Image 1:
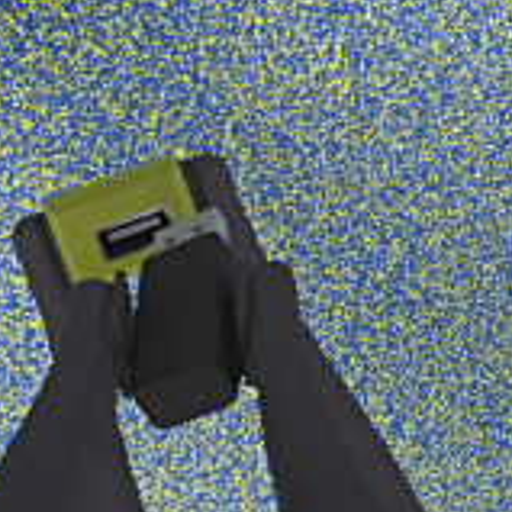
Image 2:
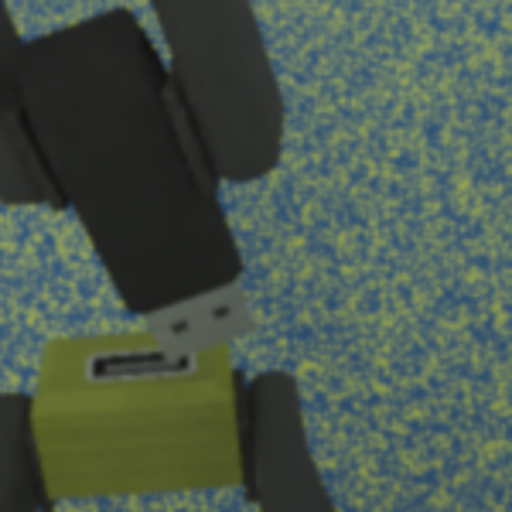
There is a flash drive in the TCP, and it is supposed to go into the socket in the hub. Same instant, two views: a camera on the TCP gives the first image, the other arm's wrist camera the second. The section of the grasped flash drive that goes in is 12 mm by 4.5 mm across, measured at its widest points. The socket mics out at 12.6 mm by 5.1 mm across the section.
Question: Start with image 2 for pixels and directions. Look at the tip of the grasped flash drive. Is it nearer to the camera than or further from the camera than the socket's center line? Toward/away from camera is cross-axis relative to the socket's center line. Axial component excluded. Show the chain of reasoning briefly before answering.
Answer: Tip at (209, 334), socket at (140, 364)
Gap along the axis ≈ 4.7 mm
Pushed straight in, it lands at (213, 365)
Its miss has a component of 10.2 px nearer to the camera
Scale that way ≈ 4.21 px/mm
Offset = 10.2 / 4.21 = 2.4 mm
Final answer: nearer
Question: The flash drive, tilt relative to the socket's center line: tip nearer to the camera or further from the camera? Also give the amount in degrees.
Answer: further, 17 degrees
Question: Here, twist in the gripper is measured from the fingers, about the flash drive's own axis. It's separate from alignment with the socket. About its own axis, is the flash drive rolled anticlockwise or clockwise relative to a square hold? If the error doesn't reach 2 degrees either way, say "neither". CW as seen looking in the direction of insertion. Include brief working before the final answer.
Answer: Across its tip, its midline runs from (164, 350) to (255, 318)
Square in the fingers, that would run from (164, 337) to (256, 330)
So it's rolled about 20° anticlockwise
Final answer: anticlockwise
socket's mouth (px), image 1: (136, 234)
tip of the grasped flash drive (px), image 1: (190, 229)
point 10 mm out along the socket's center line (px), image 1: (137, 243)
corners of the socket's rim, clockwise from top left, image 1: (97, 233), (164, 208), (174, 235), (107, 259)
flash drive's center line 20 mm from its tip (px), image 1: (188, 291)
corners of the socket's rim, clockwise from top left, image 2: (93, 357), (189, 349), (190, 370), (90, 378)
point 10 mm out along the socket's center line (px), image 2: (131, 298)
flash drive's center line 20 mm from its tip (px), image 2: (160, 229)
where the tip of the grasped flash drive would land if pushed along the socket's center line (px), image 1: (189, 225)
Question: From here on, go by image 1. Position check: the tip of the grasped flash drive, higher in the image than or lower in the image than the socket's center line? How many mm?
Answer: higher, 1.6 mm
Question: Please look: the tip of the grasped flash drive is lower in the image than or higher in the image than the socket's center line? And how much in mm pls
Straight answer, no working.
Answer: higher, 1.6 mm
